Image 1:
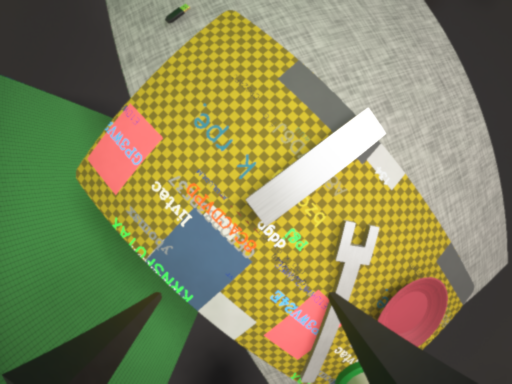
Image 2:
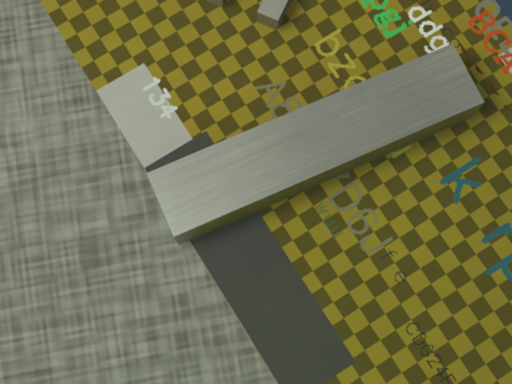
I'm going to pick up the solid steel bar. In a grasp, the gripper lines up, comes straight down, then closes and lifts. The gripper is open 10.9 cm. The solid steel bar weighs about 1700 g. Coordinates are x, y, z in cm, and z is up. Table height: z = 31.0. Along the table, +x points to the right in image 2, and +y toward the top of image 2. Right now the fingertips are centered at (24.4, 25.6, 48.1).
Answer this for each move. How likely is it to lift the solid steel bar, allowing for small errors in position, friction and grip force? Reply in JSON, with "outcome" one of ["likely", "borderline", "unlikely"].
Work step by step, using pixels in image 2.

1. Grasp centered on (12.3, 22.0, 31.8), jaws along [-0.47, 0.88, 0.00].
Open fingertips: (241, 18) and (328, 168)
Their height above the table: 0.8 cm
Way in: a finger hits the solid steel bar at (334, 158).
Answer: {"outcome": "unlikely"}
